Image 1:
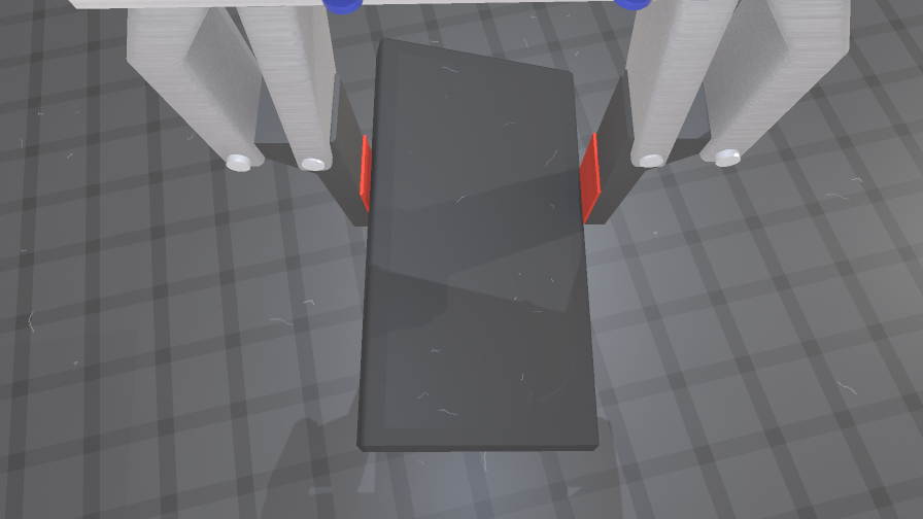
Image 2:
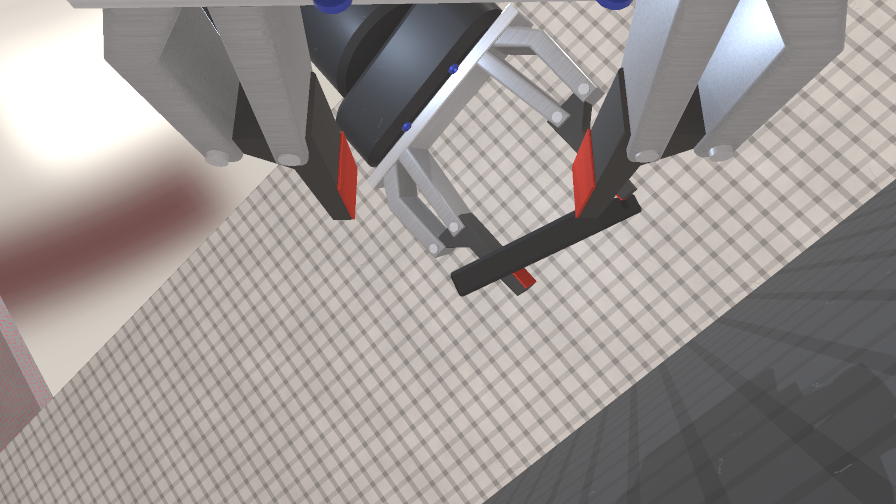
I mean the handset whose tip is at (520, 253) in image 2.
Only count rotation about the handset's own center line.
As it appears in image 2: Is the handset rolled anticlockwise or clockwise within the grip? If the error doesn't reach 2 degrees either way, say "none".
clockwise
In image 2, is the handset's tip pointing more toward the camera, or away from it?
toward
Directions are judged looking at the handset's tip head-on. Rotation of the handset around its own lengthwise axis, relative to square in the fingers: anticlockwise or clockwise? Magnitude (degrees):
17 degrees clockwise
